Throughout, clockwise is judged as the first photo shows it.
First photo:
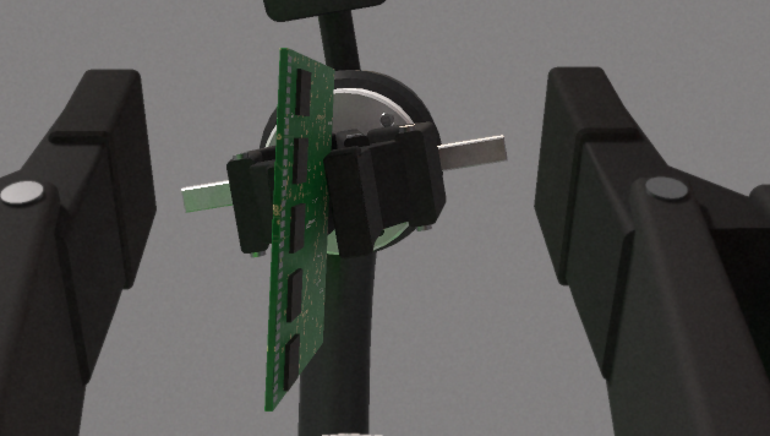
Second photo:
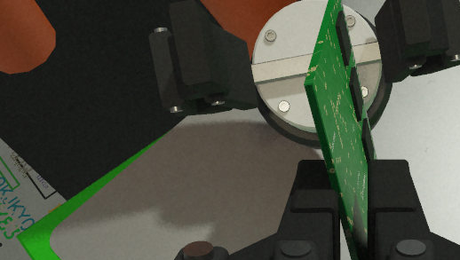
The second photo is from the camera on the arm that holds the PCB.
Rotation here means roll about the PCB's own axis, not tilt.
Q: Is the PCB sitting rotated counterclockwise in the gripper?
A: no

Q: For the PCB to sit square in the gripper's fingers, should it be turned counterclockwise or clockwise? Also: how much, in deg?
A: counterclockwise, 11.9°

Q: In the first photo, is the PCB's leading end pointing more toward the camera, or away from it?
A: toward
